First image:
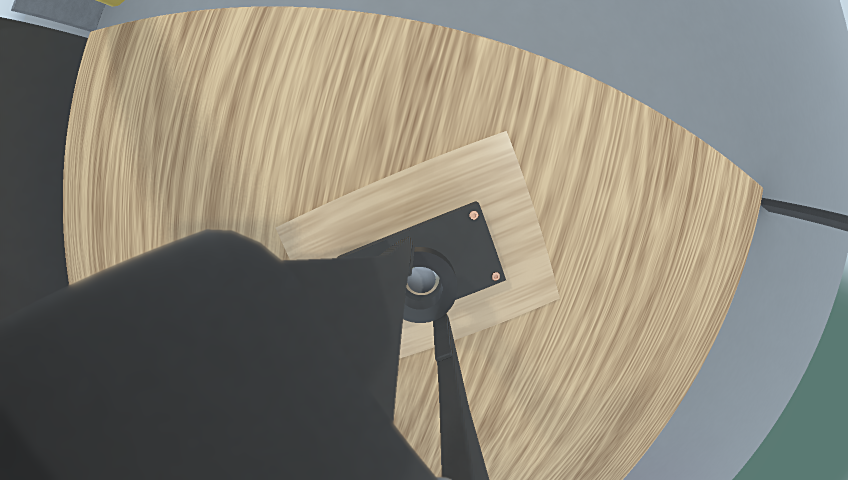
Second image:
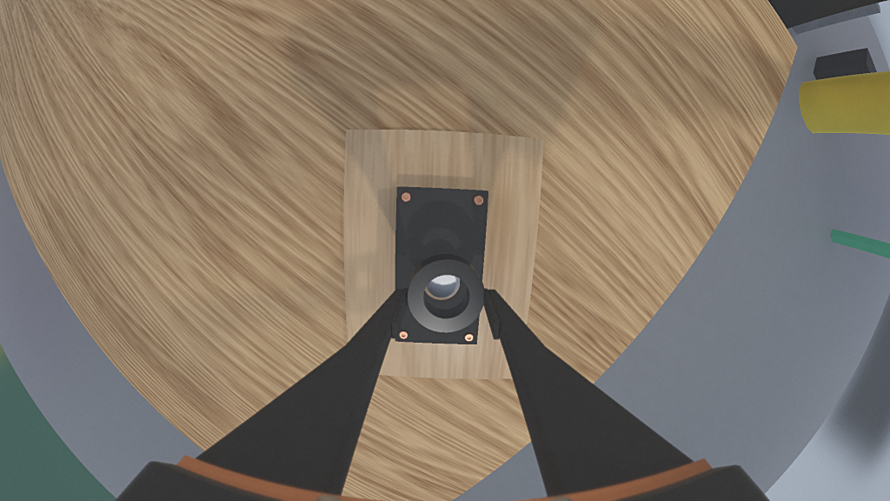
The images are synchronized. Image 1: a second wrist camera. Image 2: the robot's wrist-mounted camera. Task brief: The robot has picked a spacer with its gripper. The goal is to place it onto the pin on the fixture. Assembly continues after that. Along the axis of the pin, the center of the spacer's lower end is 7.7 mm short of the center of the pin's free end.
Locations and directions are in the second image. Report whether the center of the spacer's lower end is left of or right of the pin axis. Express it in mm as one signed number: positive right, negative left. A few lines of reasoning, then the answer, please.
Leading end at (444, 289), pin at (441, 283)
Gap along the axis ≈ 7.7 mm
Pushed straight on, it lands at (444, 284)
Its miss has a component of 3.4 px right
Scale that way ≈ 1.91 px/mm
Offset = 3.4 / 1.91 = 1.8 mm
Answer: 1.8
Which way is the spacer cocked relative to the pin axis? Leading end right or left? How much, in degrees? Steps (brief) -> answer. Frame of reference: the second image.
Leading end at (444, 289)
10 mm back along its center line: (446, 295)
If it were straight, that would be at (445, 295)
The difference has a component of 1.1 px right
At about 2.11 px/mm, that's 1.1 / 2.11 = 0.5 mm
Its tail end leans asin(0.5 / 10) = 3° that way, so its leading end points left
Answer: Left, 3°
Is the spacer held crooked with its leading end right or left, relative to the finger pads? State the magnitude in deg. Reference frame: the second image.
Left, 4°
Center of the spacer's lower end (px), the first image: (420, 281)
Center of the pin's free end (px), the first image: (421, 279)
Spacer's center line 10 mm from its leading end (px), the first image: (419, 287)
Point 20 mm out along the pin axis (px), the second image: (441, 296)
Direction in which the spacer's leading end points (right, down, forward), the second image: [-0.07, -0.21, 0.98]
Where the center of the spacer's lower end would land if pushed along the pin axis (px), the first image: (420, 276)
